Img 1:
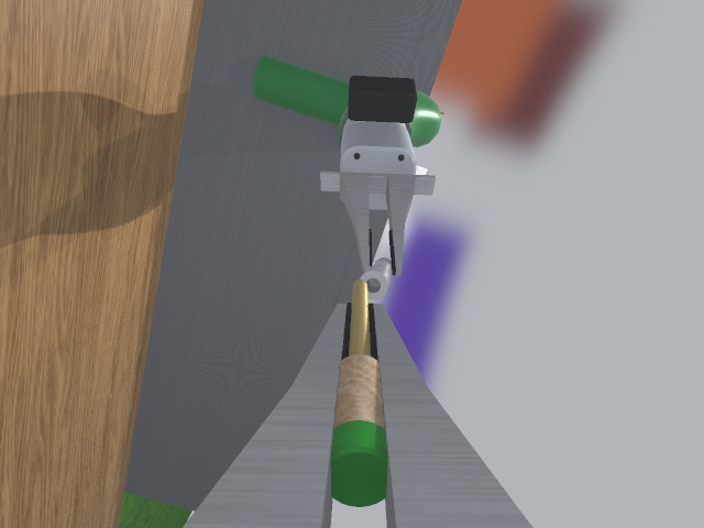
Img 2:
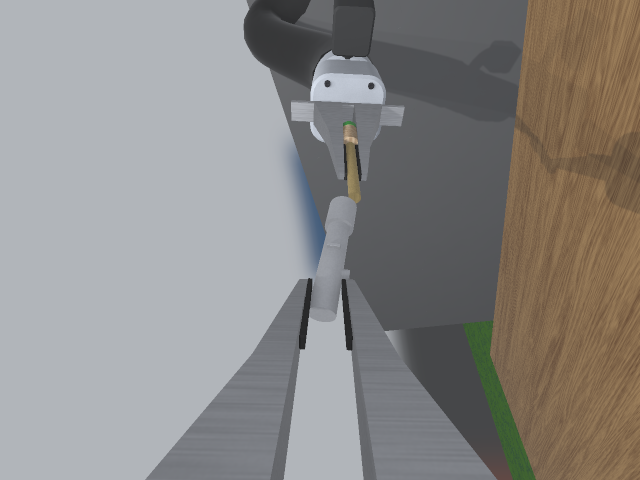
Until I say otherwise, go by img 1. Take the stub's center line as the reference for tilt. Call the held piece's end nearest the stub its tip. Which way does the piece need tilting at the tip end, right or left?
Right
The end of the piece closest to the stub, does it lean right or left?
It leans left.
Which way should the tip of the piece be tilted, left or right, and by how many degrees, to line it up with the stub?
Right, 8 degrees
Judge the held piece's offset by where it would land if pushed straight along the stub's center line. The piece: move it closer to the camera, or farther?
Closer
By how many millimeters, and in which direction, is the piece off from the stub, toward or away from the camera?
1.9 mm away from the camera
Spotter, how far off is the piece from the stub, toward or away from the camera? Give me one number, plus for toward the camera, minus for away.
-1.9 mm
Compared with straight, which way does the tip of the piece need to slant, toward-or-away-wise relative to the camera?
Away from the camera
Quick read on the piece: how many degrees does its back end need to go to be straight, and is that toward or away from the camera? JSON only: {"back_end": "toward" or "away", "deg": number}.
{"back_end": "toward", "deg": 10}
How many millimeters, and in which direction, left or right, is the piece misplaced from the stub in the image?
5.6 mm, right
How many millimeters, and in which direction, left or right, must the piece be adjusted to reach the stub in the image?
5.6 mm, left
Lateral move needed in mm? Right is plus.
-5.6 mm
